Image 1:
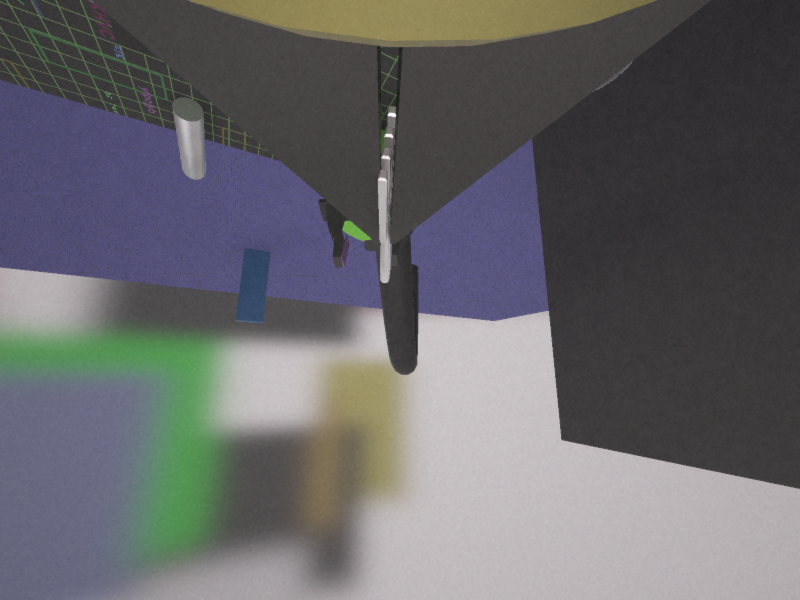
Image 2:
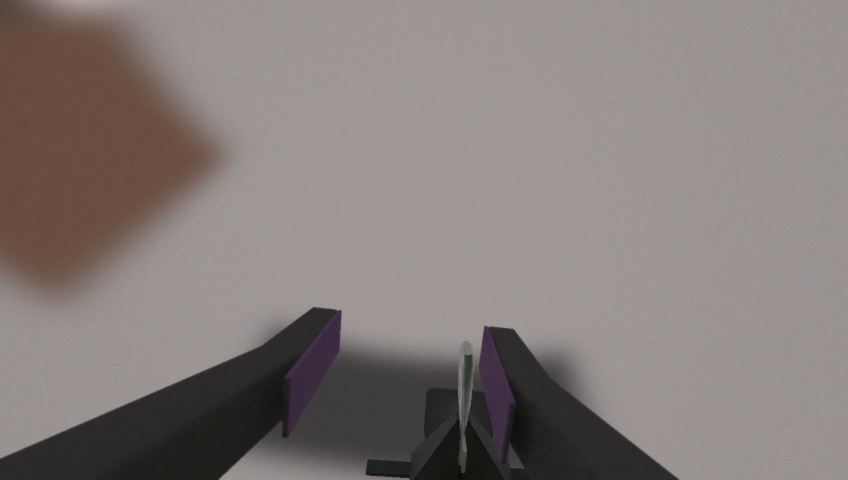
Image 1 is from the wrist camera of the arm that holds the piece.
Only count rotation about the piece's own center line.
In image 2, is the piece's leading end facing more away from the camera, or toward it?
toward
